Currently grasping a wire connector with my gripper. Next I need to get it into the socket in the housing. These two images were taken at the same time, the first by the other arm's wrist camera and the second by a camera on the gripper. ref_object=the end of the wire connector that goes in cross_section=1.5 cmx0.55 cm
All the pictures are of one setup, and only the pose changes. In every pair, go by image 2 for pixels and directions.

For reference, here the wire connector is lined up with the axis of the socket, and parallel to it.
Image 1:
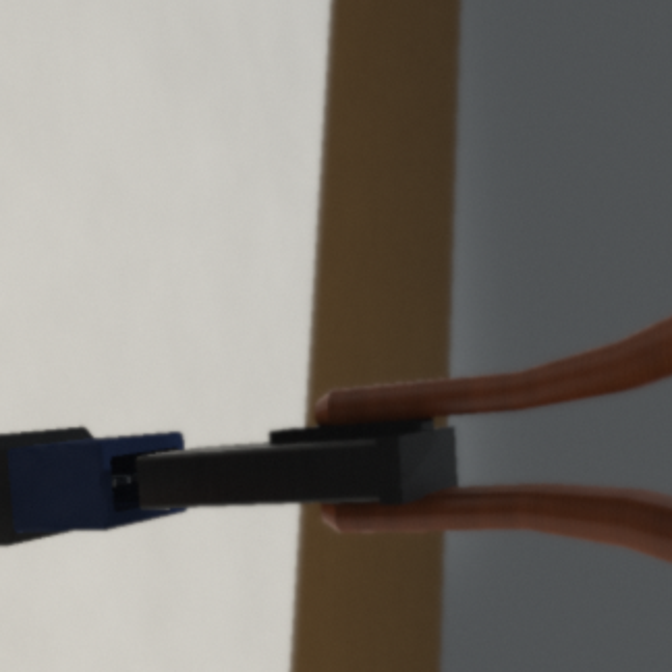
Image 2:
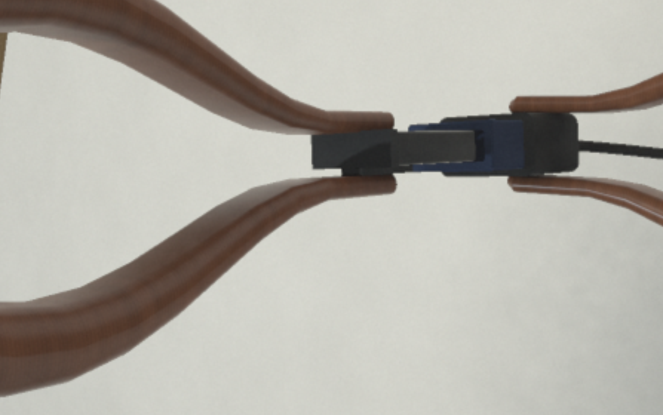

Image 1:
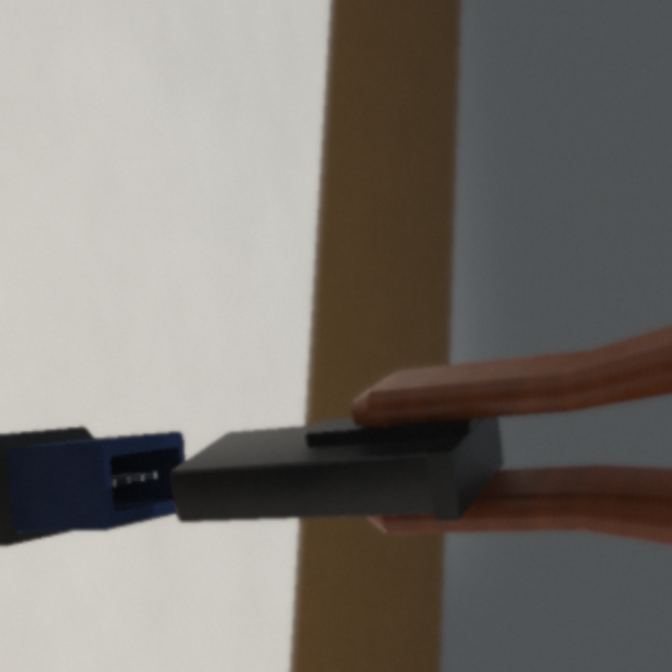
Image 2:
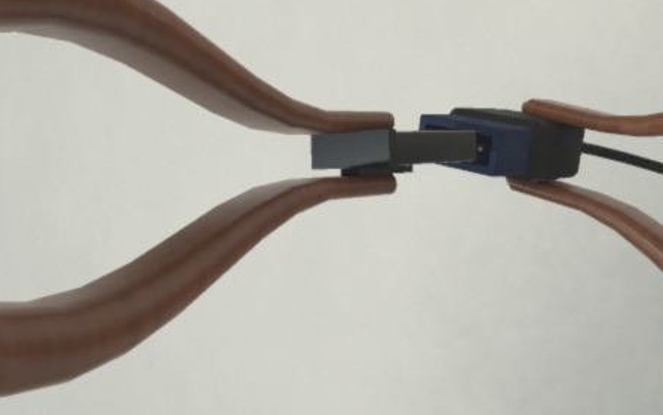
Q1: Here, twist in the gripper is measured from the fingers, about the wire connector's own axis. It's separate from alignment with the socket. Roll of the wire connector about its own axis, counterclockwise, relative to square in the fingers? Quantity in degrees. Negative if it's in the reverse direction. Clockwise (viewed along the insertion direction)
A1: 0
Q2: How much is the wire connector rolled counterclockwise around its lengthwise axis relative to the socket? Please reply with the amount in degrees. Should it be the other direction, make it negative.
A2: 12
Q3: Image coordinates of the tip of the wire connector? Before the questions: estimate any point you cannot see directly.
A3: (442, 146)
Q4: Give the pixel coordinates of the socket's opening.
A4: (456, 144)
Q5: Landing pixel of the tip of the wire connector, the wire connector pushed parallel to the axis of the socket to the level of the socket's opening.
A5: (463, 146)
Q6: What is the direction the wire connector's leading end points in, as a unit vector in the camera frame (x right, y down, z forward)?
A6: [0.65, -0.03, 0.76]
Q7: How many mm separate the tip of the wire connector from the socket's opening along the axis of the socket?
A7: 7.2 mm

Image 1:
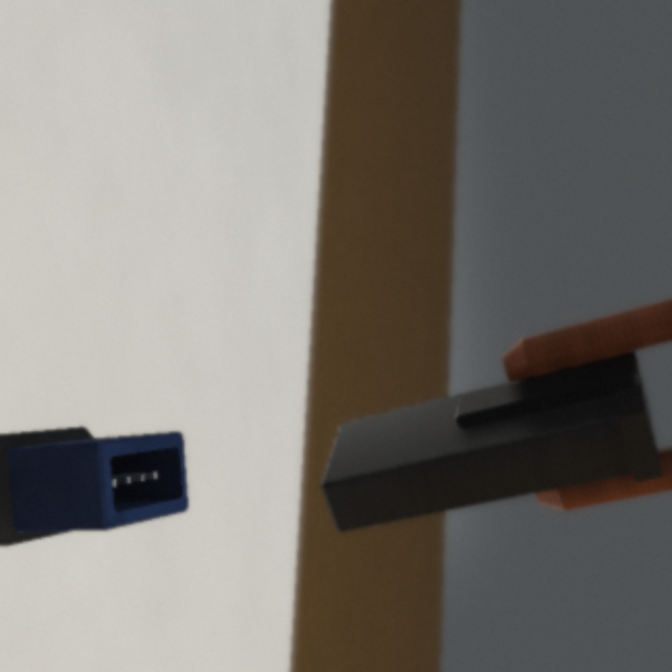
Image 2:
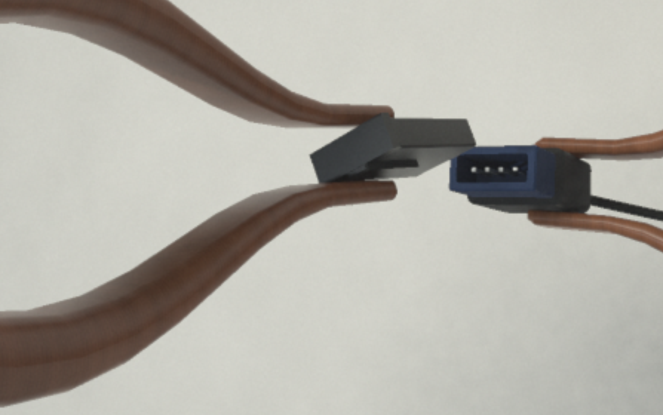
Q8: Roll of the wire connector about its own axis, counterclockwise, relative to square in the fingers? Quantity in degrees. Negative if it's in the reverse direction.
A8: 22
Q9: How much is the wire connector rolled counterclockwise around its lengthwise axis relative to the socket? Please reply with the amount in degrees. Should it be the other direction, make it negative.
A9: 22
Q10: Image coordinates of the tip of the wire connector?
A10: (440, 148)
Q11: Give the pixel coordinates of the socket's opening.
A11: (491, 168)
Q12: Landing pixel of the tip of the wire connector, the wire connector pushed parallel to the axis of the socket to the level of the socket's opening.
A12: (482, 163)
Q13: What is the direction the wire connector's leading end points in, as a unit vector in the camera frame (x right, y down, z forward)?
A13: [0.63, -0.03, 0.77]
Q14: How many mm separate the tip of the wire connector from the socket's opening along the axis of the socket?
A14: 19.8 mm

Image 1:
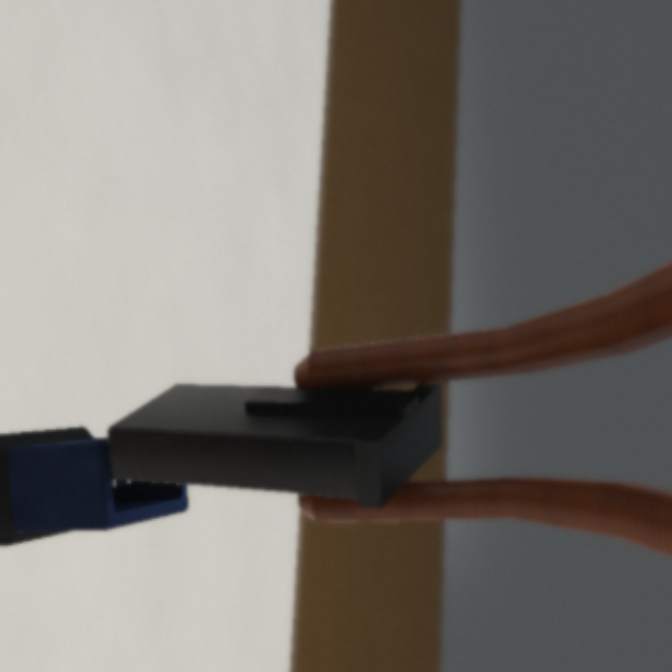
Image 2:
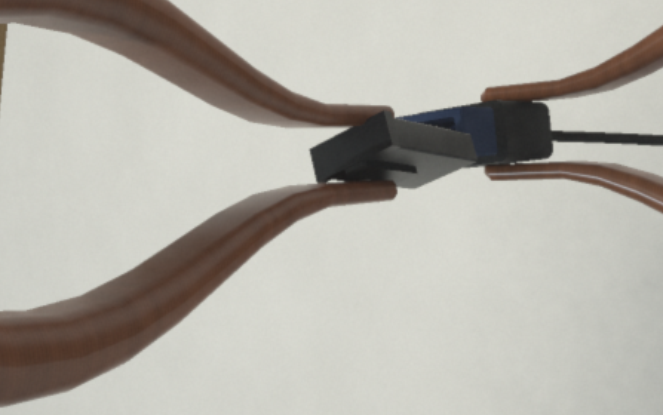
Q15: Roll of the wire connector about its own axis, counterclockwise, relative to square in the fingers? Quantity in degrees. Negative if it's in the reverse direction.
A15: 20
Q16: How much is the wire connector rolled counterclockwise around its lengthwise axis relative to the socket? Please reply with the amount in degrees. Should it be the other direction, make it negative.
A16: 15
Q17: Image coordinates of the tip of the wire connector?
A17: (441, 162)
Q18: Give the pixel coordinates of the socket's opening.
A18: (422, 137)
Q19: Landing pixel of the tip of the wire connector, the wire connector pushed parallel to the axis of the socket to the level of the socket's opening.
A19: (451, 161)
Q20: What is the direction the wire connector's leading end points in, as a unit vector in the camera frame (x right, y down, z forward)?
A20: [0.64, 0.09, 0.76]
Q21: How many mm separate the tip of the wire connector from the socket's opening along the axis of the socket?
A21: 3.3 mm
